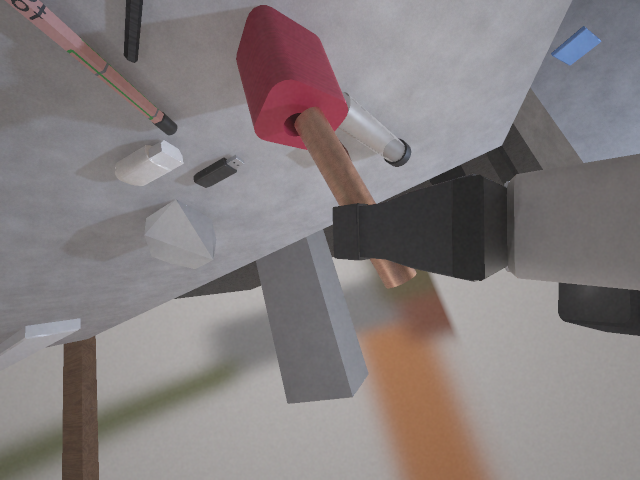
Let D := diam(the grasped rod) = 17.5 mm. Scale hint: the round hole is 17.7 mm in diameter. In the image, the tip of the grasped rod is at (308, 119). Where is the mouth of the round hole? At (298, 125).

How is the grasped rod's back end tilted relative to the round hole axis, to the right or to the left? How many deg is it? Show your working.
Tip at (308, 119)
50 mm back along its center line: (352, 195)
If it were straight, that would be at (335, 196)
The difference has a component of 17.9 px to the right
At about 1.93 px/mm, that's 17.9 / 1.93 = 9.3 mm
Its back end leans asin(9.3 / 50) = 11° that way, so its tip points to the left
=> right, 11°

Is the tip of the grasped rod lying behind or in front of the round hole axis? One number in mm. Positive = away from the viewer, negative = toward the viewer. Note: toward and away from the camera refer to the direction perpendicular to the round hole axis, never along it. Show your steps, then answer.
Tip at (308, 119), round hole at (298, 125)
Gap along the axis ≈ 4.3 mm
Pushed straight in, it lands at (306, 113)
Its miss has a component of 8.1 px toward the viewer
Scale that way ≈ 1.33 px/mm
Offset = 8.1 / 1.33 = 6.1 mm
=> -6.1

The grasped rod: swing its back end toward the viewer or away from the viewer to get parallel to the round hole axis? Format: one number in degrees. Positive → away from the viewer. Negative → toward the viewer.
-12
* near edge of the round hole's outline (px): (293, 114)
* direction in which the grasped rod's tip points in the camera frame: [-0.48, -0.87, 0.08]
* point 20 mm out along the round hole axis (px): (307, 152)
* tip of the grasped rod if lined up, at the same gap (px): (299, 130)
